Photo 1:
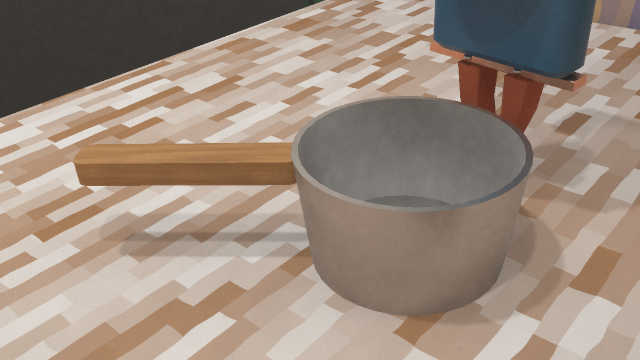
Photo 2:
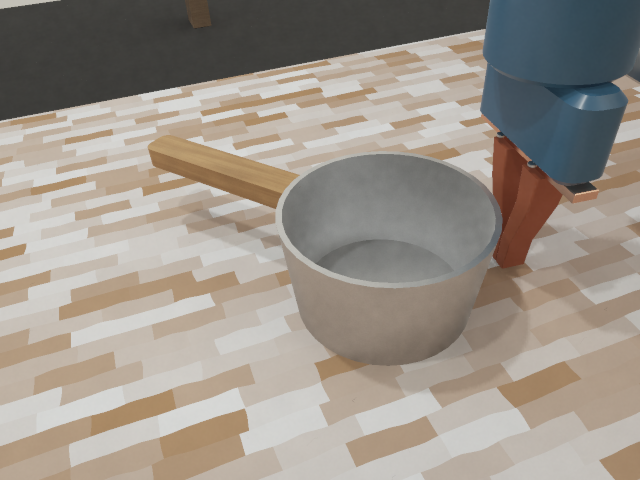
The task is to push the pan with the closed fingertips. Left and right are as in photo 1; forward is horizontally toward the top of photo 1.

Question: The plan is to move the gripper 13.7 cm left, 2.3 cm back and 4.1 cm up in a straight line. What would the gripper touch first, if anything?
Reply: The pan
